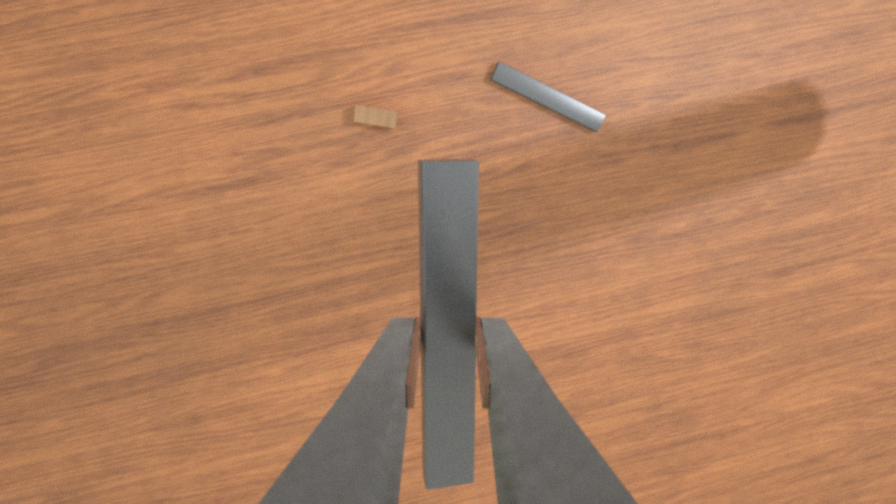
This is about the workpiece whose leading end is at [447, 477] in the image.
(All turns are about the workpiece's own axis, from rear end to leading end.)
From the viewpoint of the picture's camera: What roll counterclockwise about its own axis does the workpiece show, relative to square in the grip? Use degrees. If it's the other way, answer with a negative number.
+12
